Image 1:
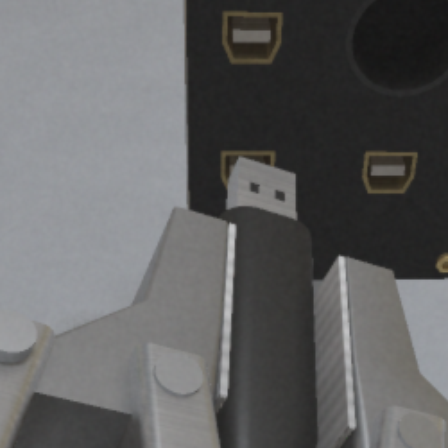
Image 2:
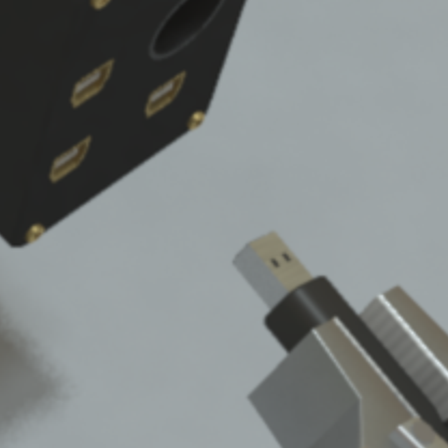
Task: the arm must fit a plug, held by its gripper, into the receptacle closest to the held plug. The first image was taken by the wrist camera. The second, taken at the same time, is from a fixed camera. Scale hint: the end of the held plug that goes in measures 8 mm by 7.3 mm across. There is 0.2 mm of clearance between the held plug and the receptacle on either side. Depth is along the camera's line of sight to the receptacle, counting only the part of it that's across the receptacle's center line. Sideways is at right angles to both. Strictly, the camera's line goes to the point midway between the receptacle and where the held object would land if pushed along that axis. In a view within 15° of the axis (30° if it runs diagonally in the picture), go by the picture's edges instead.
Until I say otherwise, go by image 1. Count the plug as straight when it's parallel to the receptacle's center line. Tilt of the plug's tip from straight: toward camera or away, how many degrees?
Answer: Toward, 7°

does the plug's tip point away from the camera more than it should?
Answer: no

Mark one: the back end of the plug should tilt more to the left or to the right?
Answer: right

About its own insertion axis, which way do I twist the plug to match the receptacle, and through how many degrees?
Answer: Counterclockwise, through 19 degrees.

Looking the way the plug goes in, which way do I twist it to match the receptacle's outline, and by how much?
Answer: Counterclockwise, 19°

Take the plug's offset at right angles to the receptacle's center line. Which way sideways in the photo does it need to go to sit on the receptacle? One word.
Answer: right

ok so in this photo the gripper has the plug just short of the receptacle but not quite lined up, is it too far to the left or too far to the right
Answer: too far to the left
